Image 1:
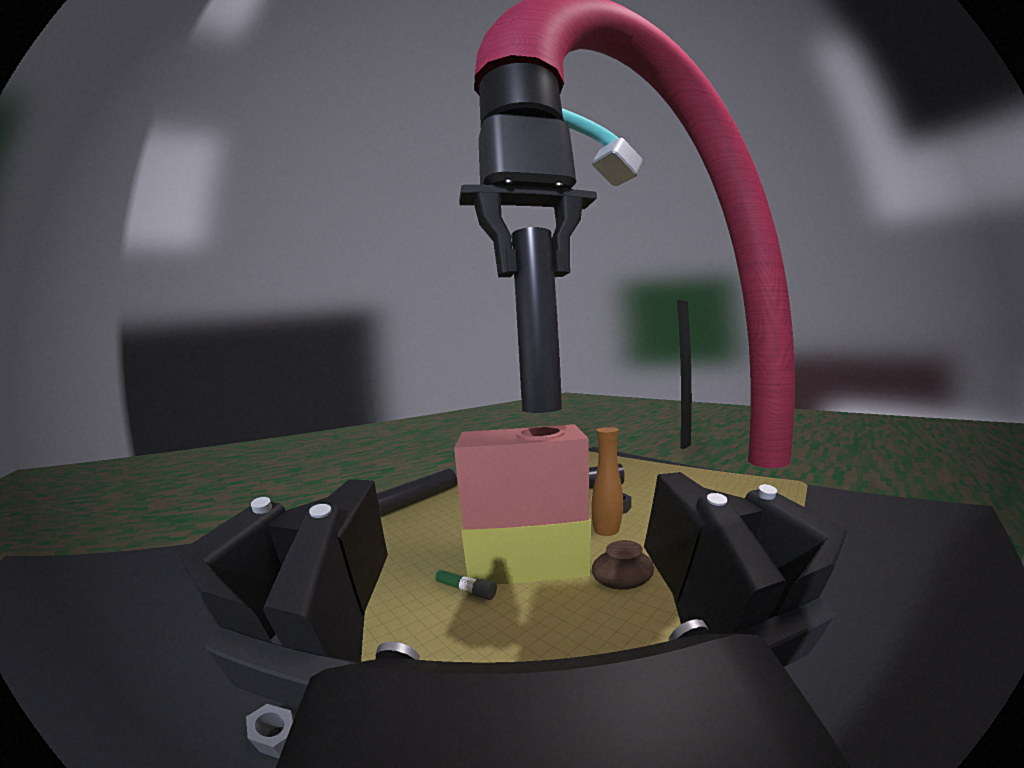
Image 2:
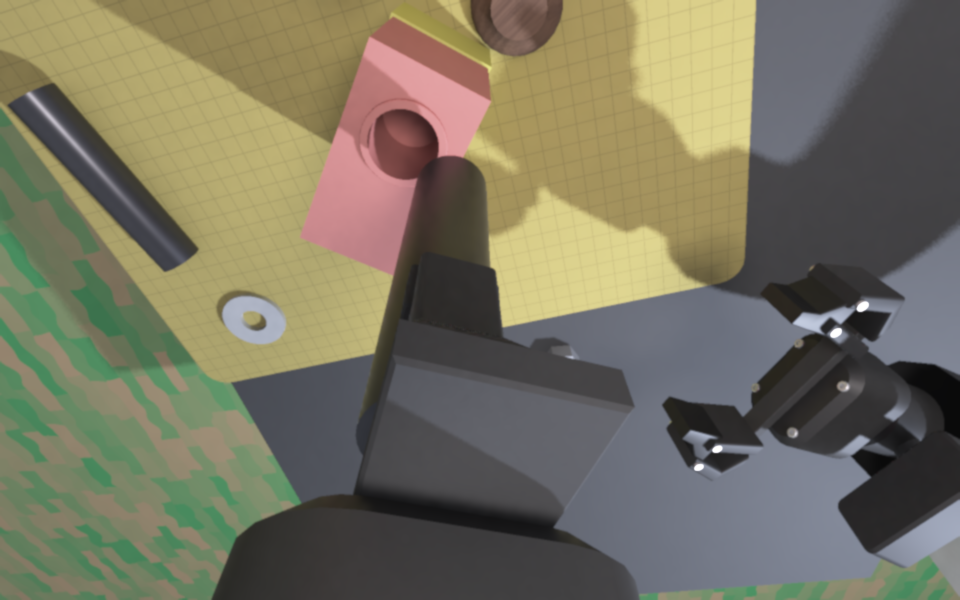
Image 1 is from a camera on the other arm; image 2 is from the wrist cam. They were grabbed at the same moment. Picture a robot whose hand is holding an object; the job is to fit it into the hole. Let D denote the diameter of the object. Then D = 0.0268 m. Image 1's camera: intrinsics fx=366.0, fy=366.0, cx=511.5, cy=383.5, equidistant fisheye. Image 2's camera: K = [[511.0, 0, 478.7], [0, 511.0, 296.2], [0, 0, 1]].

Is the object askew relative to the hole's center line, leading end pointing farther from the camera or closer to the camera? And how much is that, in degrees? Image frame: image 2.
0°

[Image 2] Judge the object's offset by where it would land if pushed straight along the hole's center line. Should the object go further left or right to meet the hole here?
left

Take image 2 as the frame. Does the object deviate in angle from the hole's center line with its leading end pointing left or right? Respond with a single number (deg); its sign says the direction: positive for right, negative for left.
0

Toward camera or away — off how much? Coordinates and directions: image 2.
4.6 mm away from the camera.

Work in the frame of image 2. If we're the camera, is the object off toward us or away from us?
away from us
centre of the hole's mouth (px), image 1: x=540, y=431
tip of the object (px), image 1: x=542, y=409
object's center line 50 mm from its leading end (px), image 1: x=538, y=333
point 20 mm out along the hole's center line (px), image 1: x=539, y=404
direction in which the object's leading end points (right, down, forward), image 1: [0.06, 0.99, 0.09]
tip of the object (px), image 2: x=451, y=189
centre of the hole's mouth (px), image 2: x=403, y=145
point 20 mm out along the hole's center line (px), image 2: x=396, y=163
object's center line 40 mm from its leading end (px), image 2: x=446, y=240
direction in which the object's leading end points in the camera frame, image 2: [-0.01, -0.57, 0.82]
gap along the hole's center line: 20.0 mm
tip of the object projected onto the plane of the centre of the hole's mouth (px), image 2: x=453, y=170
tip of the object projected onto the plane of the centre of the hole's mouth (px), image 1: x=543, y=438

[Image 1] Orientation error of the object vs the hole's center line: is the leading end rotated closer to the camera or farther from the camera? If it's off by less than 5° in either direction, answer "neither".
neither

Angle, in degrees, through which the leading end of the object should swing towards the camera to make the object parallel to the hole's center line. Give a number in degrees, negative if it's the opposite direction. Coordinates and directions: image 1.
0

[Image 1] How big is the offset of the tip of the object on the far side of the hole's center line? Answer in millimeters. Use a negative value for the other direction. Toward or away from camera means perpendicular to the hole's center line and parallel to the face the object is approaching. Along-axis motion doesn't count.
-22.1
